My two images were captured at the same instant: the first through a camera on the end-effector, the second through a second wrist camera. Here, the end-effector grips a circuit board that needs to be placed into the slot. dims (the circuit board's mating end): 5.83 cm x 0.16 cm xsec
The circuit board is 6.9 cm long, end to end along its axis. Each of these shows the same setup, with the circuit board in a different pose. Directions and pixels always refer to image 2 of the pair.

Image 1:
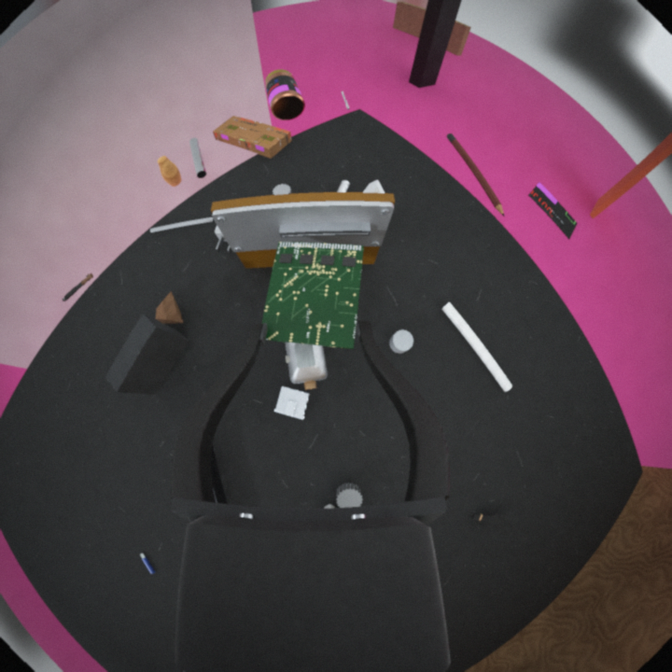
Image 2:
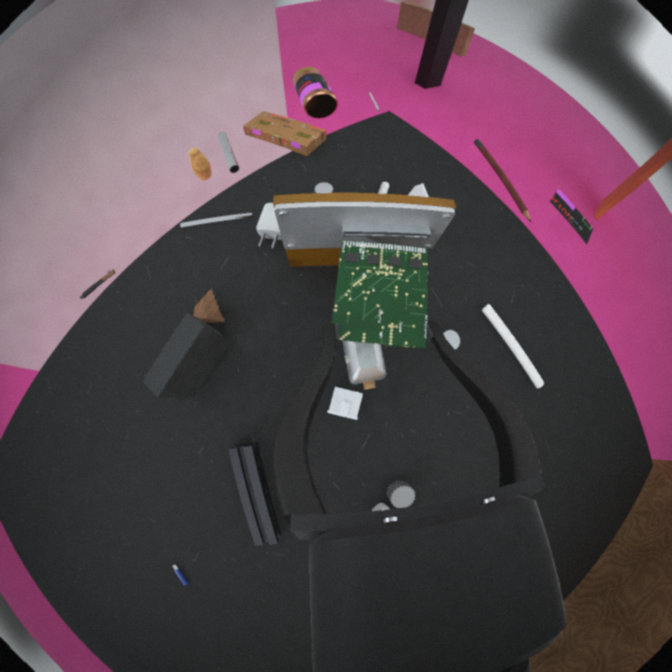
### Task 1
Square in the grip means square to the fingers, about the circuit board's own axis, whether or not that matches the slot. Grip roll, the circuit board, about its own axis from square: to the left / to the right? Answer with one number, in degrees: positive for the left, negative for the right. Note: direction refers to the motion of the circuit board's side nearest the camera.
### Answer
7

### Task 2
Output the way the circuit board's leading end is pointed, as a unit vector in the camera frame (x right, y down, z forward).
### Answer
[0.12, -0.97, 0.21]

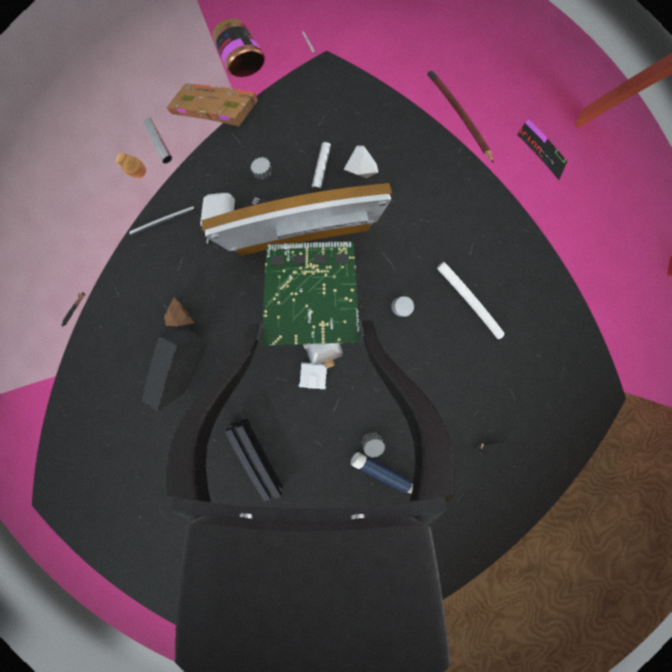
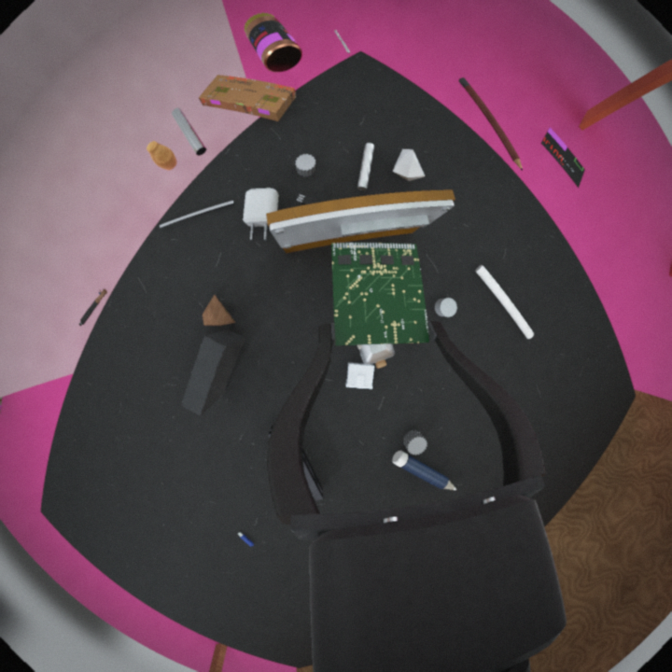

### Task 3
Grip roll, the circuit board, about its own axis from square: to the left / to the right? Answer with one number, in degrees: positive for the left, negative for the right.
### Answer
0

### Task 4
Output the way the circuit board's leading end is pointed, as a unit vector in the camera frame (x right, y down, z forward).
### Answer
[-0.04, -0.98, 0.21]
